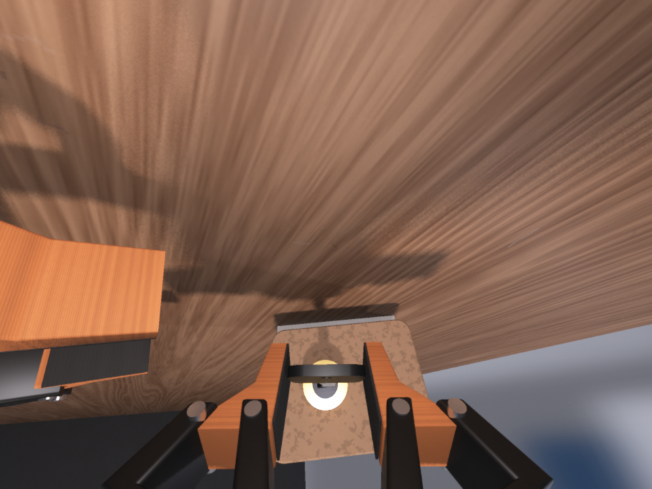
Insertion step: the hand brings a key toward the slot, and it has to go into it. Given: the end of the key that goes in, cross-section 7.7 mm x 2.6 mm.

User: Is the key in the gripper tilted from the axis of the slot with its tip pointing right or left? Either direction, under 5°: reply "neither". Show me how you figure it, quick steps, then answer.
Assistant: Tip at (326, 383)
50 mm back along its center line: (326, 372)
If it were straight, that would be at (326, 369)
The difference has a component of 0.0 px right
At about 2.78 px/mm, that's 0.0 / 2.78 = 0.0 mm
Its tail end leans asin(0.0 / 50) = 0° that way
So: neither

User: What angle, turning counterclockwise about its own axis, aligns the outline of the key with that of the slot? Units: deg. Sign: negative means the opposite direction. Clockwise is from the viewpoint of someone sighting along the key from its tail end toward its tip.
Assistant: +5

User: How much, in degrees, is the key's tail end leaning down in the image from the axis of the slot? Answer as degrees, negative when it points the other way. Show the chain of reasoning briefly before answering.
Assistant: Tip at (326, 383)
50 mm back along its center line: (326, 372)
If it were straight, that would be at (326, 369)
The difference has a component of 2.7 px down in the image
At about 3.07 px/mm, that's 2.7 / 3.07 = 0.9 mm
Its tail end leans asin(0.9 / 50) = 1° that way, so its tip points up in the image
So: +1

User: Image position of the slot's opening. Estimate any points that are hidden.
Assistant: (325, 383)

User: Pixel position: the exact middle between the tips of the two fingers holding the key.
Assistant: (326, 359)

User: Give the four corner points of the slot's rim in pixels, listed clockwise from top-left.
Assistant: (316, 381), (332, 379), (333, 386), (317, 388)

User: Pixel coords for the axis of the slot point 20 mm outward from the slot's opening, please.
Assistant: (325, 379)

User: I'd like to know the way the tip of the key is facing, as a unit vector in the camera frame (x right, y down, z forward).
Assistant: [0.00, 0.54, 0.84]

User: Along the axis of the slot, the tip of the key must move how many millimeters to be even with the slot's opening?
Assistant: Can't tell exactly from nearly end-on: about 0 to 3 mm. A look from the side would help.

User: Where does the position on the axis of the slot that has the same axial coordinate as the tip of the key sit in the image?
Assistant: (325, 383)

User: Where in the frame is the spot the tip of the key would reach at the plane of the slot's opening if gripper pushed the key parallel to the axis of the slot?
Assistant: (326, 384)
